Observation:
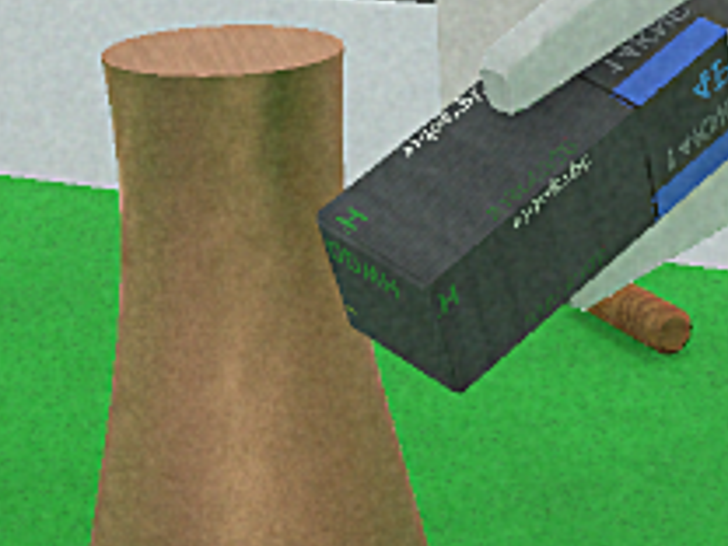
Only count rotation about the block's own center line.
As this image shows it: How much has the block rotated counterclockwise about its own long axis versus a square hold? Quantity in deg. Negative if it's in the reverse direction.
-13

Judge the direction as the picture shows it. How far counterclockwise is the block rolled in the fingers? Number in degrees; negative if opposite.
-13

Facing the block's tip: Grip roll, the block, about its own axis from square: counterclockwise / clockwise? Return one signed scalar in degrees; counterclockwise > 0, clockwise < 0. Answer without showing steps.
-13

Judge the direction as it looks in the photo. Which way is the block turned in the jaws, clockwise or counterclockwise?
Clockwise
